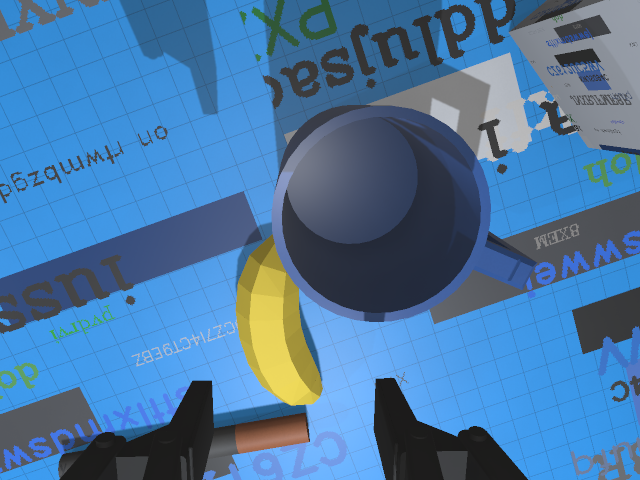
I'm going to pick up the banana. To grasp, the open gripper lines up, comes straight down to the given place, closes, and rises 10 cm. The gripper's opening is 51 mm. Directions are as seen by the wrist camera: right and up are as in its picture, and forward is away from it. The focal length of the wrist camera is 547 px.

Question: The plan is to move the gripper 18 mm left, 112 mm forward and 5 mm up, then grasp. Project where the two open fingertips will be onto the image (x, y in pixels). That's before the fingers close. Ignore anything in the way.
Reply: (220, 332) and (318, 331)

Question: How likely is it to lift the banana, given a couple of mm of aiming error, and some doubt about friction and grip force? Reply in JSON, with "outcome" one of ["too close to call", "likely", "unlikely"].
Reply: {"outcome": "too close to call"}
